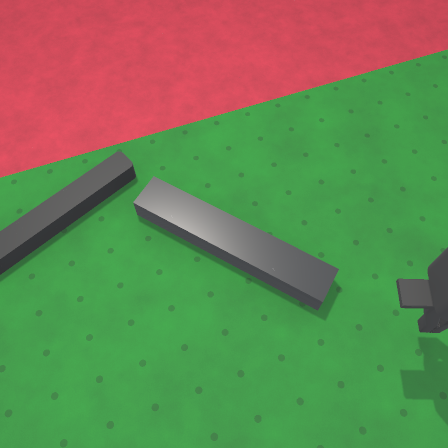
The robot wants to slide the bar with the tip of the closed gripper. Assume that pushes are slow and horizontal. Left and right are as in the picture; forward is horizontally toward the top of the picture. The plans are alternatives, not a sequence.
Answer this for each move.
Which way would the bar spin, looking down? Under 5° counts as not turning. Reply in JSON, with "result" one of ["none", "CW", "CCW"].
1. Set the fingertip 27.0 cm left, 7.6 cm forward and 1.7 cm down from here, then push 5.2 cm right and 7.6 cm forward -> {"result": "CW"}
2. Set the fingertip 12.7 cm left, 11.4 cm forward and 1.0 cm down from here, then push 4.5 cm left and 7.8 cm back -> {"result": "CW"}
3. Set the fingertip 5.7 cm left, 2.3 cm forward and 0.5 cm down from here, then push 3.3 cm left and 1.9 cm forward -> {"result": "none"}
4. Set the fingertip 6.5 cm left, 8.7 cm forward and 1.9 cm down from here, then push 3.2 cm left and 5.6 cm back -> {"result": "CW"}
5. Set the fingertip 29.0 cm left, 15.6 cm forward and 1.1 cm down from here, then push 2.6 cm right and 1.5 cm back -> {"result": "none"}
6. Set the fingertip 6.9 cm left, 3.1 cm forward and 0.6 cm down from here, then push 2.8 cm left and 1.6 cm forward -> {"result": "none"}
